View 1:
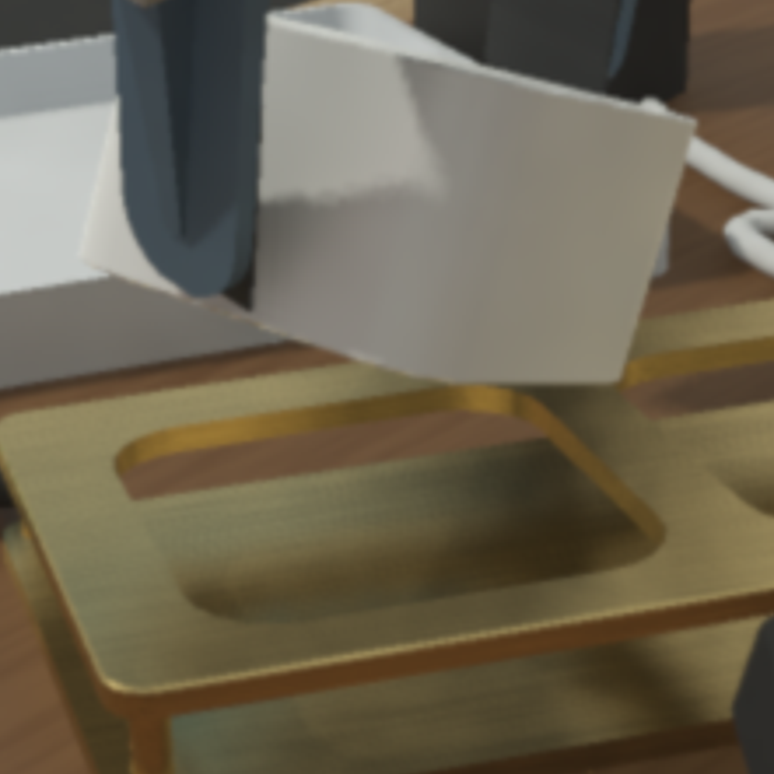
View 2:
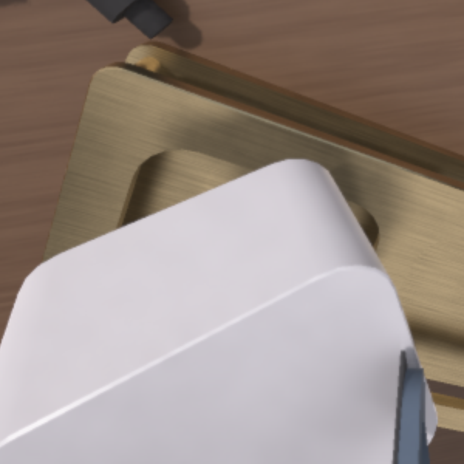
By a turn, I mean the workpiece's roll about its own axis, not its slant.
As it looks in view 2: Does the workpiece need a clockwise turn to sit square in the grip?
yes
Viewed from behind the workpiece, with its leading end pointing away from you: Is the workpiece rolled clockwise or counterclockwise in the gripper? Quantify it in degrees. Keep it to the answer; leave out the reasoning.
counterclockwise, 10°
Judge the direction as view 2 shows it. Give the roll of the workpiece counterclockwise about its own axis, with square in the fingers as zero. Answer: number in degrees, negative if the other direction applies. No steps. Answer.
10
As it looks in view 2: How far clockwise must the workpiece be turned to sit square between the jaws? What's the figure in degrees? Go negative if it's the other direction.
10
